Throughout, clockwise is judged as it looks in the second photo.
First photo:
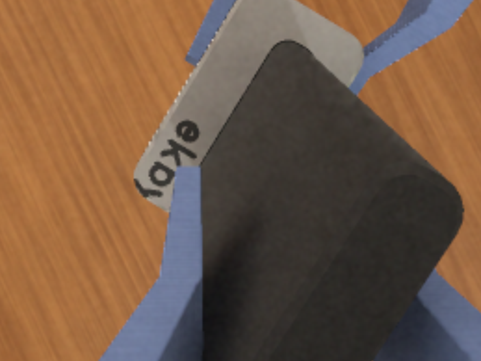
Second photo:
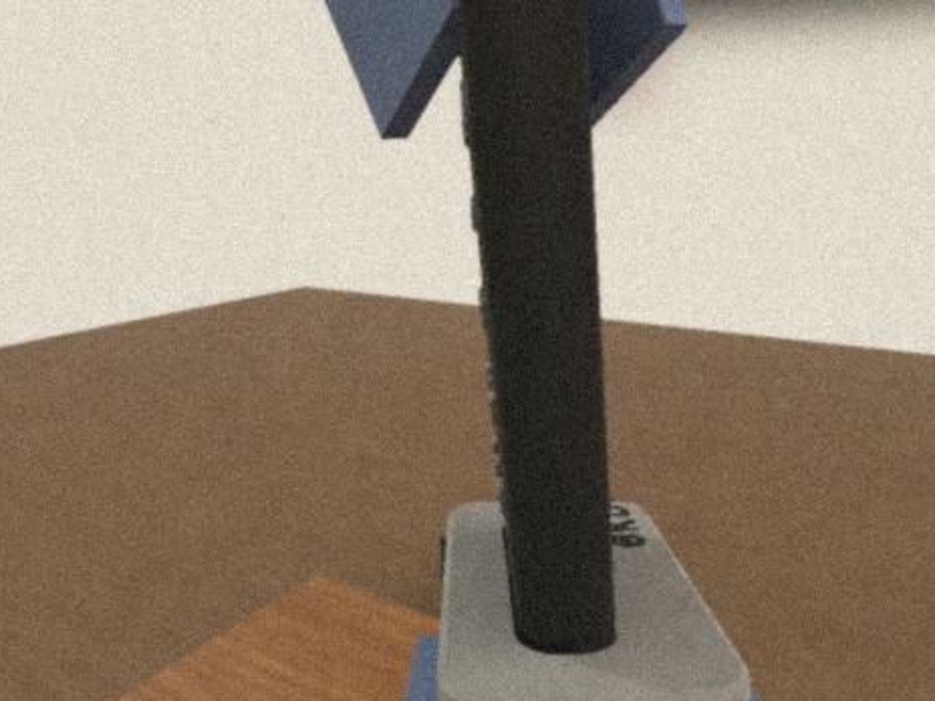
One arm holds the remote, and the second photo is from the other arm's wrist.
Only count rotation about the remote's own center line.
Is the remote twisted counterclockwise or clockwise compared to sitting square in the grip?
clockwise
